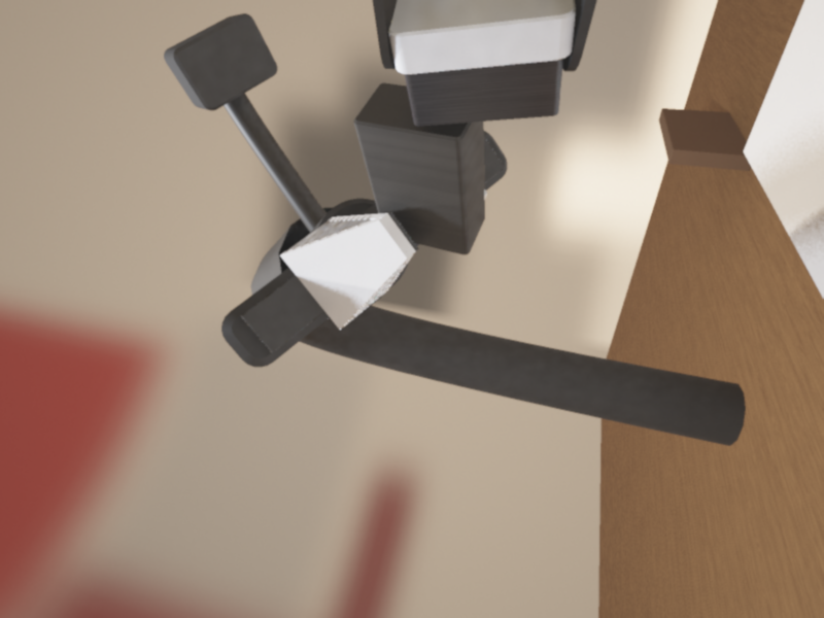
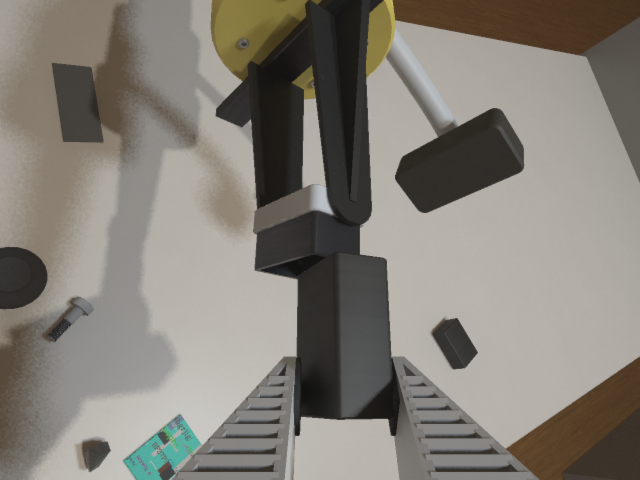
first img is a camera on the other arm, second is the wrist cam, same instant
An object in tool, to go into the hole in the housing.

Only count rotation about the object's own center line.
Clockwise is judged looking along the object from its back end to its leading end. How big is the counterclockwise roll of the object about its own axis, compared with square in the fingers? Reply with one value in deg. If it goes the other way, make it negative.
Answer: -24

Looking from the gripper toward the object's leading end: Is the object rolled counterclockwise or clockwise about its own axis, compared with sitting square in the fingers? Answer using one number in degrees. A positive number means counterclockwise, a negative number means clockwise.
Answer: -24

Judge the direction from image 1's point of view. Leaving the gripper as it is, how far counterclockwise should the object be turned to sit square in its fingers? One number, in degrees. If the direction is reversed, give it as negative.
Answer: -24
